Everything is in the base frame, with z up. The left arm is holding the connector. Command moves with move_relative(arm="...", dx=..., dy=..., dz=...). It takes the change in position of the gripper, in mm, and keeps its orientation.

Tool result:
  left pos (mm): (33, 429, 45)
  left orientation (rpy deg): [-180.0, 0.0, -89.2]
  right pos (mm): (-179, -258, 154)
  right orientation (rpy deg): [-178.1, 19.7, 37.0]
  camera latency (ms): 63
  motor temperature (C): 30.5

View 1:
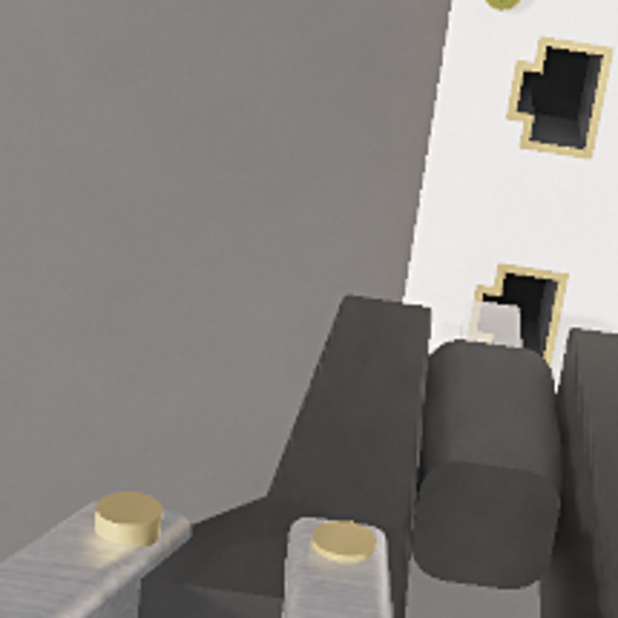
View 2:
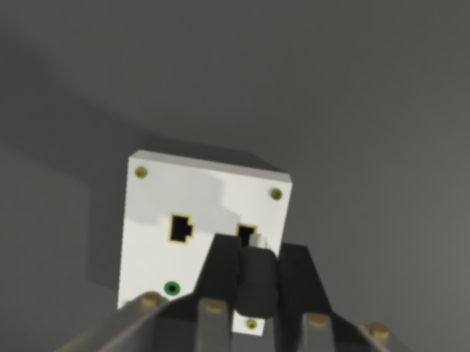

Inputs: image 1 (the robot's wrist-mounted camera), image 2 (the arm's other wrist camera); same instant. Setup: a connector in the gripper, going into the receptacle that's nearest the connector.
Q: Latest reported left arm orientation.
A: [-180.0, 0.0, -89.2]
